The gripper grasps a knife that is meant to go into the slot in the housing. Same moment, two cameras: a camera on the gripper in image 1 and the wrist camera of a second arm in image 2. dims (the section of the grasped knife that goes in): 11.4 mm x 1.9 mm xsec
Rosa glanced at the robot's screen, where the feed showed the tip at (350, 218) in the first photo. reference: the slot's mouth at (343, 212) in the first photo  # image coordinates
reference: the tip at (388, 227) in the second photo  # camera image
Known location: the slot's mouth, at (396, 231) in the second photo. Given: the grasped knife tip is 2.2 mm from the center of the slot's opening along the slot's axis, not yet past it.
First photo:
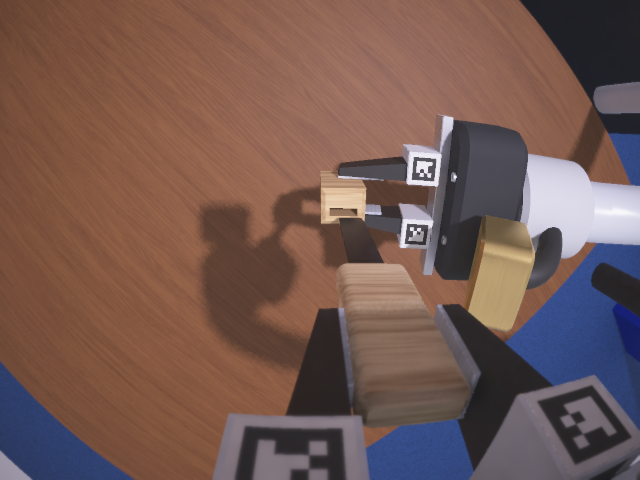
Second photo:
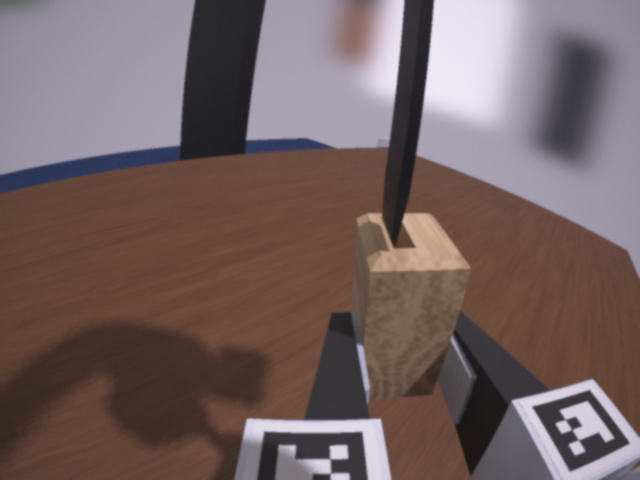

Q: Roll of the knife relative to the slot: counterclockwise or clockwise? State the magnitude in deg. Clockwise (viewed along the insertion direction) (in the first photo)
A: 1° clockwise
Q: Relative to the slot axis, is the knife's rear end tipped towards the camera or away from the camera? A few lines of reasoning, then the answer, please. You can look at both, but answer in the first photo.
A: If it were straight, the knife would be seen about 22° from end-on
It's seen about 18° from end-on
Its rear end leans 22 - 18 = 4° towards the camera, so its tip points away from the camera
So: towards
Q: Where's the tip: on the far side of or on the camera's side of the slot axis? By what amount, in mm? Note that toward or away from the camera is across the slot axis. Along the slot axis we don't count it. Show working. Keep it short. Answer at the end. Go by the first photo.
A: The first photo: tip at (350, 218), slot at (343, 212)
The second photo: tip at (388, 227), slot at (396, 231)
Let g be the gap along the axis, d the offset away from the first photo's camera, and s the offset to the right in the first photo
s ≈ 2.4 mm
In the first photo it looks 3.6 mm out along the axis: 0.35 g + 0.94 d - 0.02 s = 3.6
In the second photo it looks 0.5 mm out along the axis: 0.9 g - 0.21 d - 0.37 s = 0.5
Solving: g = 2.3 mm, d = 3.0 mm
So: 3.0 mm to the far side
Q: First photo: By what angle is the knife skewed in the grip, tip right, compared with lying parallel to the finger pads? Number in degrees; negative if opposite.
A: -1
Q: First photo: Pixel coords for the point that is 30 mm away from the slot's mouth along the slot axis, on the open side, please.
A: (349, 238)
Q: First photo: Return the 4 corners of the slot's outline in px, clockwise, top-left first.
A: (329, 208), (357, 208), (357, 216), (329, 216)
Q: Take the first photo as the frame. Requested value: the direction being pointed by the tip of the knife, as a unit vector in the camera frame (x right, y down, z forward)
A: [-0.02, -0.35, 0.94]
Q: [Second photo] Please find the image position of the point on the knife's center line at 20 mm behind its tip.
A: (405, 115)
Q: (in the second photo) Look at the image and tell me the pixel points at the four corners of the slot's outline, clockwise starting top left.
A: (380, 216), (399, 216), (416, 248), (393, 248)
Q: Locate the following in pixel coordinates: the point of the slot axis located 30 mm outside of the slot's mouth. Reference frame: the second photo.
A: (407, 68)
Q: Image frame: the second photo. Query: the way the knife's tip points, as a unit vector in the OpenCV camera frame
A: [-0.07, 0.88, 0.47]
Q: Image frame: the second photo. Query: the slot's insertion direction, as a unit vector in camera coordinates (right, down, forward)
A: [0.01, 0.89, 0.46]
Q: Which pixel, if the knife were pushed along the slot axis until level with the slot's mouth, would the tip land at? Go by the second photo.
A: (387, 238)
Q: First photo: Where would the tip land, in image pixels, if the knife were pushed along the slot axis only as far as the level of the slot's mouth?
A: (349, 216)
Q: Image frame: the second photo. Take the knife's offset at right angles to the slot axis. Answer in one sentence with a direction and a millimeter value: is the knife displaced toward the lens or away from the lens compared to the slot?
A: It is displaced 3.6 mm toward the lens.
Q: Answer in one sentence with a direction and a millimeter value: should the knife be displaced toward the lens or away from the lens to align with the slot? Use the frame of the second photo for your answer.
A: It should be displaced 3.6 mm away from the lens.
